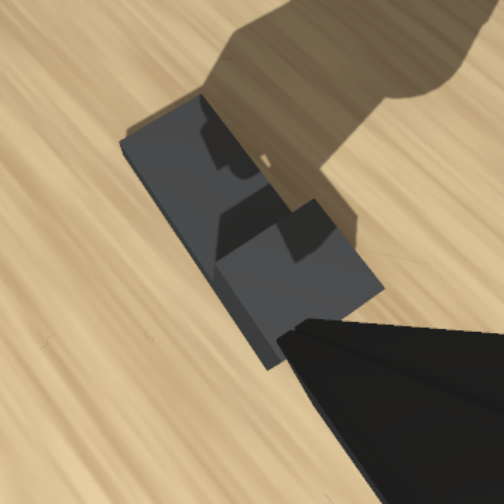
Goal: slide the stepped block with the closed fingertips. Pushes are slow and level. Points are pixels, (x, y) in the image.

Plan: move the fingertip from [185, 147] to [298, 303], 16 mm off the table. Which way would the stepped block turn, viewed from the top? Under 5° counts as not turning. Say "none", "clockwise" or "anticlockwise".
none
